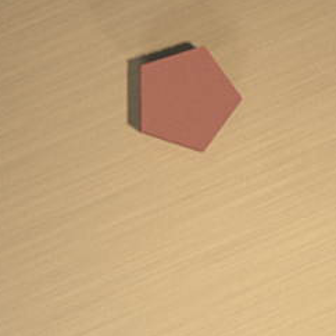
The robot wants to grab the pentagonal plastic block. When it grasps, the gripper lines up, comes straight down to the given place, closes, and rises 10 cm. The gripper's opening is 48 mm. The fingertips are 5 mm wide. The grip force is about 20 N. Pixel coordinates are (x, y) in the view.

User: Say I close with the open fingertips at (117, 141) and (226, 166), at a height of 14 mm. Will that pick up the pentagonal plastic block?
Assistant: No
